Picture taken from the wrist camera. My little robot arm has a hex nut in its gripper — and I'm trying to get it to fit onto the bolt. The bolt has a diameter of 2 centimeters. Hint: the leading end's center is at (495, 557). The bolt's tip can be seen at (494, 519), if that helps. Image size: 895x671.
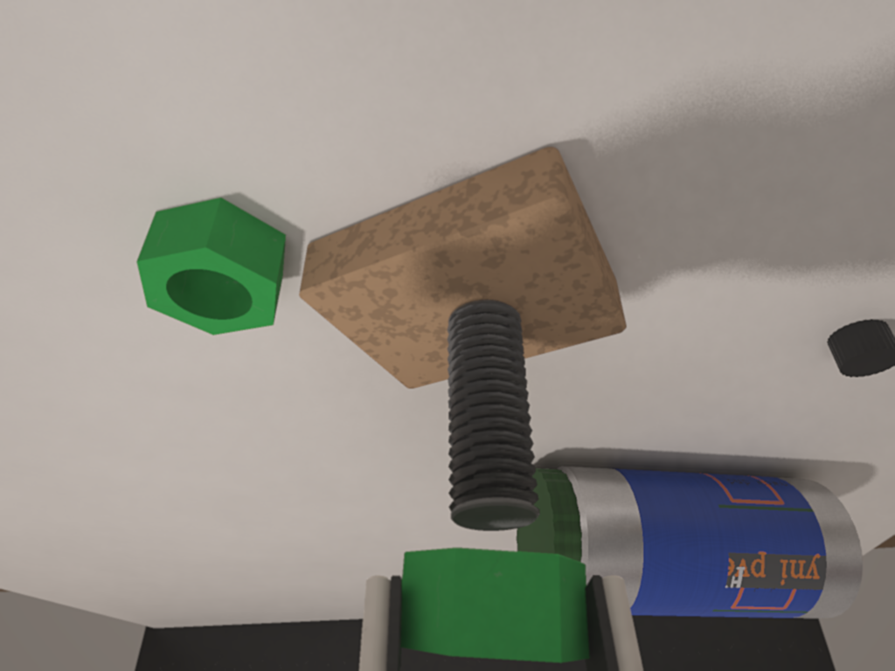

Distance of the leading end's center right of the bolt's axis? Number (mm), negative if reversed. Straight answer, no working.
-0.3
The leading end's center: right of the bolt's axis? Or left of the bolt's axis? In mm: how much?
0.3 mm left
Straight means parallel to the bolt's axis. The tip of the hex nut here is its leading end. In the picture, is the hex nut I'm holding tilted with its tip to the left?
No
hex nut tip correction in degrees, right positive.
-5
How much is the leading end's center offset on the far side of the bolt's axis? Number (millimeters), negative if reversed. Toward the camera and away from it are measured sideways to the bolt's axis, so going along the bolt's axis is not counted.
-3.9
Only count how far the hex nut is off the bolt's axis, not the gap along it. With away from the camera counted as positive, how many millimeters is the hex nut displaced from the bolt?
-3.9 mm
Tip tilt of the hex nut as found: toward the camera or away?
As found, the tip is tilted 9° toward the camera.
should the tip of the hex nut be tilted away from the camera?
yes
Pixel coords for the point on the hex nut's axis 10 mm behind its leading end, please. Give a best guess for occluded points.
(494, 611)
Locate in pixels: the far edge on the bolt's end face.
(495, 531)
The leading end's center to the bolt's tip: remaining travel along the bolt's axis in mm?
8.9 mm
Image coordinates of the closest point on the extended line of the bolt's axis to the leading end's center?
(497, 562)
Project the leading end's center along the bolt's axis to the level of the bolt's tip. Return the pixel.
(493, 513)
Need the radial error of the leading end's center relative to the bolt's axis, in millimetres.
3.9
